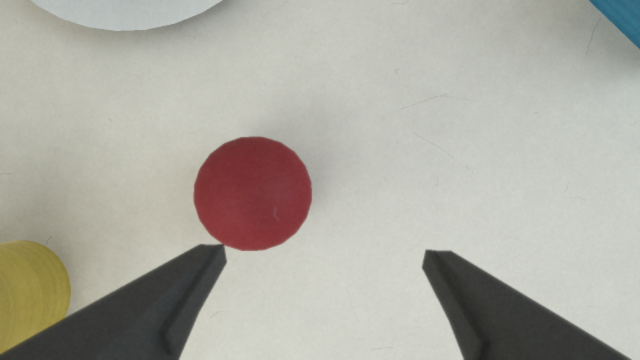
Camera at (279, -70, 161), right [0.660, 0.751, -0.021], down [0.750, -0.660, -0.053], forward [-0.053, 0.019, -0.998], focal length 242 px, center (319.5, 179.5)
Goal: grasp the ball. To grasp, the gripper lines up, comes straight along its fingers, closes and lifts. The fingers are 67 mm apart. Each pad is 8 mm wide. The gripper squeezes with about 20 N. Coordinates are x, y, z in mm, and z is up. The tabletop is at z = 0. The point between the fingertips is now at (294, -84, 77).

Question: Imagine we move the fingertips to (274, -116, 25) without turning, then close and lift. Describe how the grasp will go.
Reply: It slips out as the fingers close.

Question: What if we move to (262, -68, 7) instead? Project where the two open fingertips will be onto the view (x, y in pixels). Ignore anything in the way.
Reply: (258, 170) and (362, 172)

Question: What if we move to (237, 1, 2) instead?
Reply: (312, 75) and (413, 76)

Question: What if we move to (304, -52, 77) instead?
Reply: (315, 211) and (513, 216)
